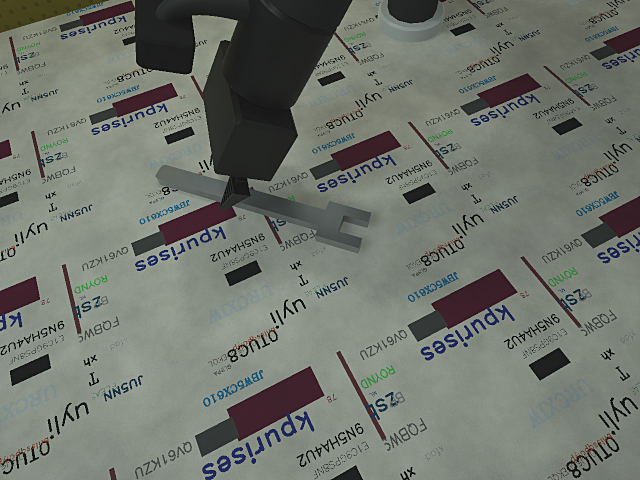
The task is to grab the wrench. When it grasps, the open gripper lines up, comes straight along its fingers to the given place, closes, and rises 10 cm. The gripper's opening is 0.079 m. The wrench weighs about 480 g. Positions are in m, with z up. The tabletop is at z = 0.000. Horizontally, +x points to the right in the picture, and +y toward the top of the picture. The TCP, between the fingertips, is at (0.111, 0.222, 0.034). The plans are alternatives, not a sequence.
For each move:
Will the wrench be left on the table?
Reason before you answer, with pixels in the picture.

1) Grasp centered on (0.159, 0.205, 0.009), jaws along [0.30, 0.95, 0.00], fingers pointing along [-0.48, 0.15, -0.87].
Open fingertips: (253, 234) and (280, 174)
Their height above the table: 0.009 m
Way in: clear.
The fingers overlap it by 0.005 m from their tips.
Width at the pads: 0.019 m
Once gripped, the pads press on it head-on.
Weight: about 480 g
Center of mass: (267, 204)
The pads can hold that.
Answer: No

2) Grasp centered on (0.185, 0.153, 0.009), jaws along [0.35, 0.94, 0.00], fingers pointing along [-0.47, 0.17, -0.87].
Open fingertips: (274, 280) and (305, 214)
Their height above the table: 0.009 m
Way in: a finger hits the wrench at (309, 212).
Answer: Yes

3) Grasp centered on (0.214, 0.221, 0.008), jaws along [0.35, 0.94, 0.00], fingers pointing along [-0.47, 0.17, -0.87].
Open fingertips: (306, 220) and (332, 163)
Their height above the table: 0.008 m
Way in: a finger hits the wrench at (310, 221).
Answer: Yes
